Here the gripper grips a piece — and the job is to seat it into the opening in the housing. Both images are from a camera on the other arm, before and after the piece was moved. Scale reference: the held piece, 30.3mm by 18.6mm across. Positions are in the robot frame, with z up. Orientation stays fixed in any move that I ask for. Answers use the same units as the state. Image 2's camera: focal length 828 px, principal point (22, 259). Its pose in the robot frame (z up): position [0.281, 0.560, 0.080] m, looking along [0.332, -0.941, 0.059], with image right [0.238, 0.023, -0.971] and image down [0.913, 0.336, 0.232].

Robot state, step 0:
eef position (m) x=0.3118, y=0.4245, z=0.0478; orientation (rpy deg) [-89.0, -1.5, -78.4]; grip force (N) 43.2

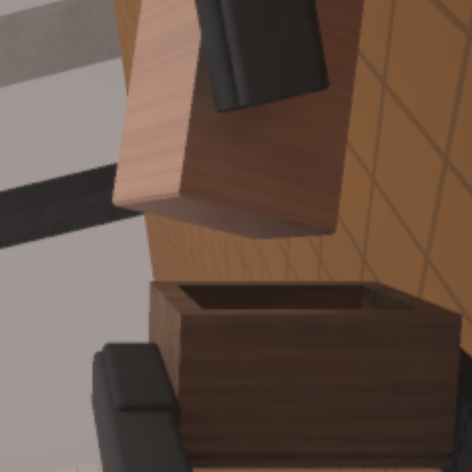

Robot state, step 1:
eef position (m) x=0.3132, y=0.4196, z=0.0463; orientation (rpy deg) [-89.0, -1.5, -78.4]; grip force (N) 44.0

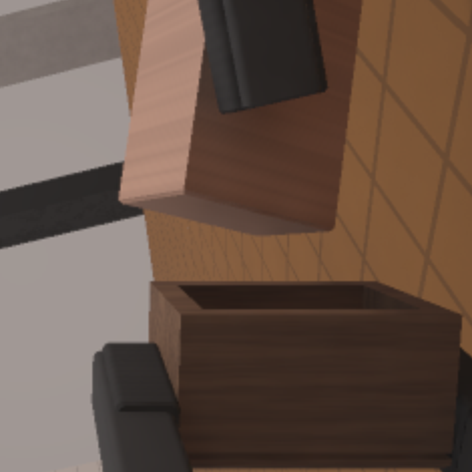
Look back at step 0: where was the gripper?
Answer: x=0.3118, y=0.4245, z=0.0478
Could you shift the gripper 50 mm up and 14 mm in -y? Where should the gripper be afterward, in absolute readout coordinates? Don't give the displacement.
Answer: x=0.3132, y=0.4056, z=0.0963
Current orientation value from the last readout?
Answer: [-89.0, -1.5, -78.4]
